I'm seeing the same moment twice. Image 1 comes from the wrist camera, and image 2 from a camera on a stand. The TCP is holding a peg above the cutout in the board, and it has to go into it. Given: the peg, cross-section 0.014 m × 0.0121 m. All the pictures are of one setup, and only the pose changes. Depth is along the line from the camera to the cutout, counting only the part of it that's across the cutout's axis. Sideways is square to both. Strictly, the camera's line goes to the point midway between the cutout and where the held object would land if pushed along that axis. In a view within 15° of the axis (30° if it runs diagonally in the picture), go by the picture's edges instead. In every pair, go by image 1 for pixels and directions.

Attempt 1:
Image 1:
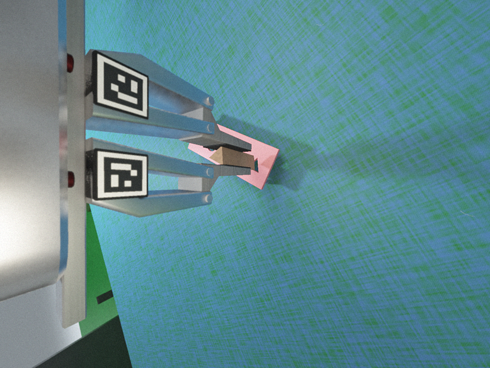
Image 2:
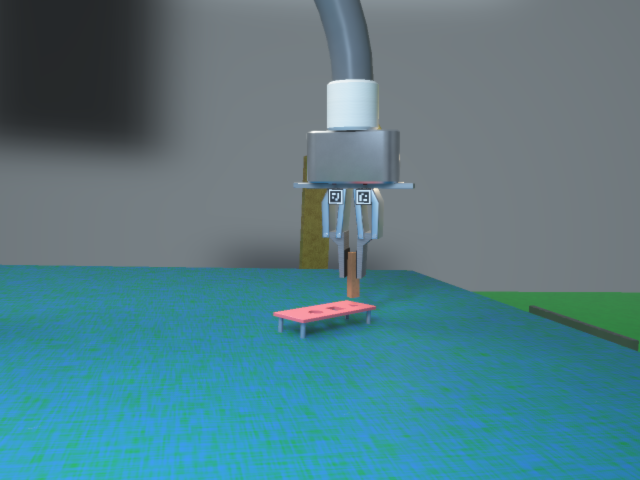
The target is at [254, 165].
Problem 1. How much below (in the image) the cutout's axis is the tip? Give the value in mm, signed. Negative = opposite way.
-1.9
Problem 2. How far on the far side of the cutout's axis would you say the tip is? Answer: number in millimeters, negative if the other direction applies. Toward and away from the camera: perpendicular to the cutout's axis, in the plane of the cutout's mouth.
-0.6
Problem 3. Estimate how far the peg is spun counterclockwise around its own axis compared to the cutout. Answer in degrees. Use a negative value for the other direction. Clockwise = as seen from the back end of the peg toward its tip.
0
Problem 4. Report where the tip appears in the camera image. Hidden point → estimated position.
[250, 163]

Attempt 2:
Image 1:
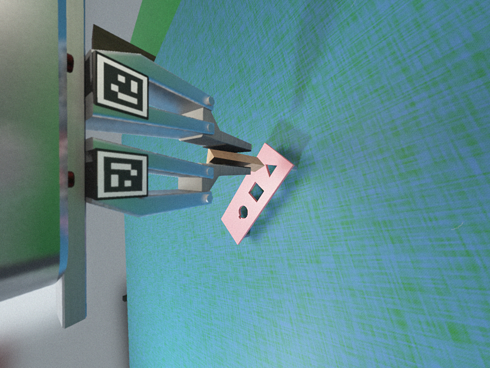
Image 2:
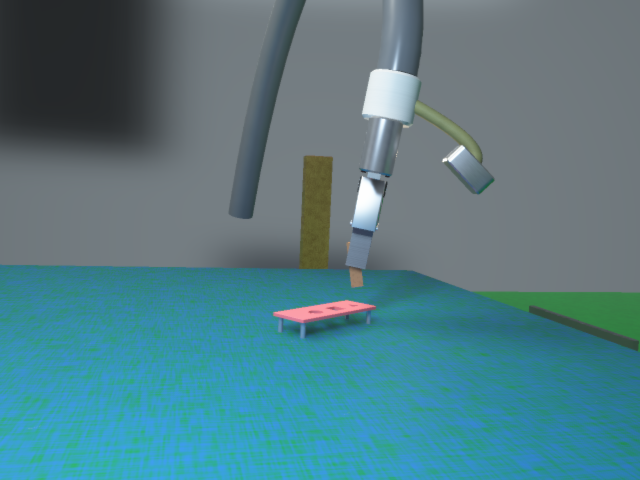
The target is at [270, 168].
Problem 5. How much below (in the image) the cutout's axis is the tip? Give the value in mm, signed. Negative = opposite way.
-2.1
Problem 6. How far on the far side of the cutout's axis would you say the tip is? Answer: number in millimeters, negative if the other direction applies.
-1.5
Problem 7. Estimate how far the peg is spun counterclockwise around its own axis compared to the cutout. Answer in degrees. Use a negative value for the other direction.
-32
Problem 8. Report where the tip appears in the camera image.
[259, 164]

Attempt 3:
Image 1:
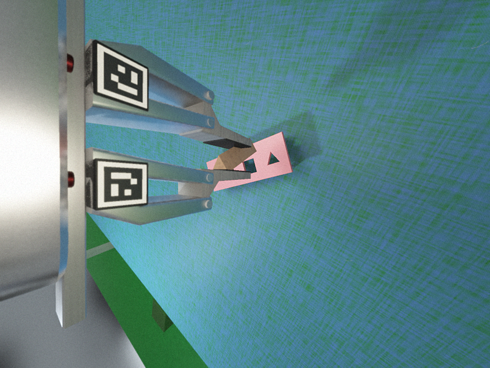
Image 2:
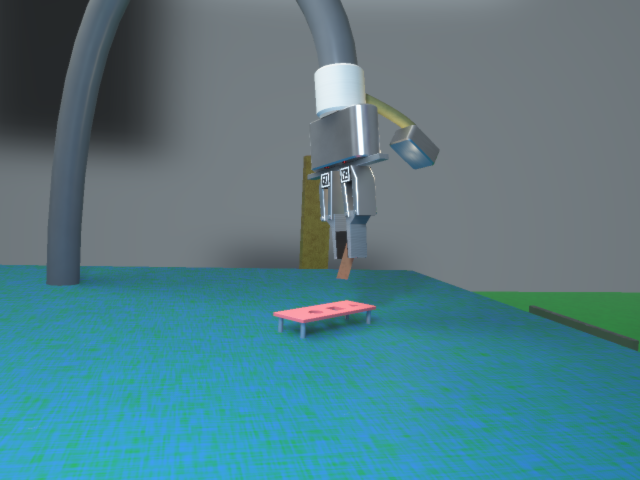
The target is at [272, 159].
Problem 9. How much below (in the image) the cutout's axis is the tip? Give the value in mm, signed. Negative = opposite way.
-14.4
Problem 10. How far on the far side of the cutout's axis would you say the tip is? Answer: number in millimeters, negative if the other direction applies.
9.1
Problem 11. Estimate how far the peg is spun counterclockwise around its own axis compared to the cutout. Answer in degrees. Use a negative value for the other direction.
-25
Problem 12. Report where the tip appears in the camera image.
[250, 146]

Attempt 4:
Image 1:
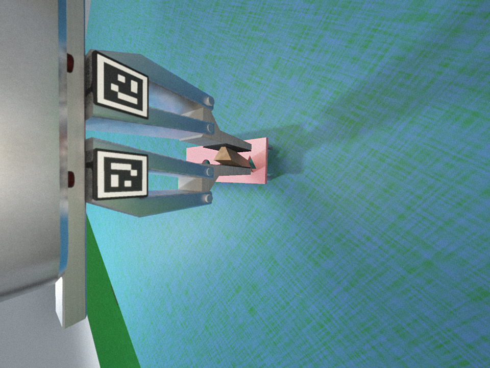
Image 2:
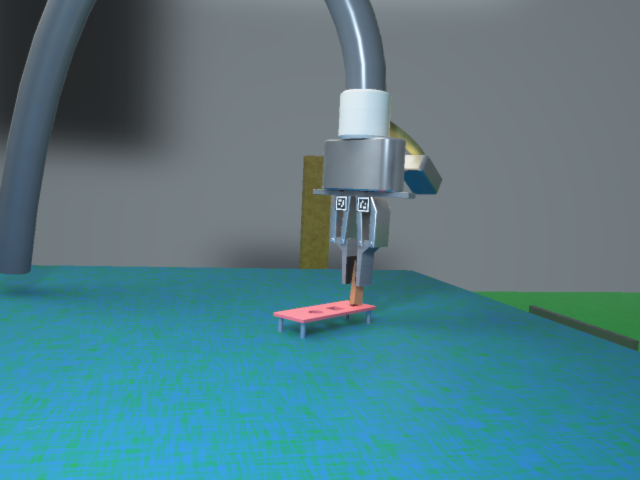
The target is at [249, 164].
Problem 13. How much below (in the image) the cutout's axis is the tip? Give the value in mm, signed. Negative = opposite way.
3.9
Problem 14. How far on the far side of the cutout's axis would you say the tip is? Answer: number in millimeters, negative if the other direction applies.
1.6
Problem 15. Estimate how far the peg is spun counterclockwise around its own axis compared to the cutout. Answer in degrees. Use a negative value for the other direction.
0
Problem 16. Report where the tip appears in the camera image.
[246, 168]

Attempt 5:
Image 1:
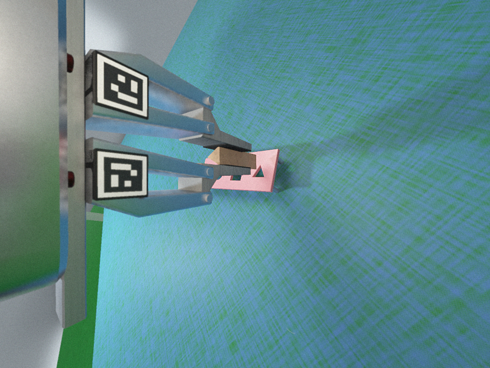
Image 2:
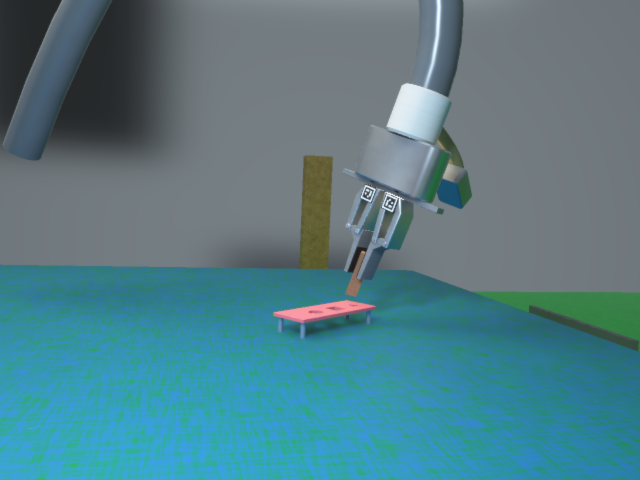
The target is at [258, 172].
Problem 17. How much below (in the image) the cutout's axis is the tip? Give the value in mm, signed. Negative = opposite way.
-5.5
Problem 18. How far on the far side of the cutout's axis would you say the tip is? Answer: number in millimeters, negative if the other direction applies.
3.2
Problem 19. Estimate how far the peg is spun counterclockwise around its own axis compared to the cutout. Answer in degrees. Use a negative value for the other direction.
-27
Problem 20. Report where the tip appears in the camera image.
[252, 162]
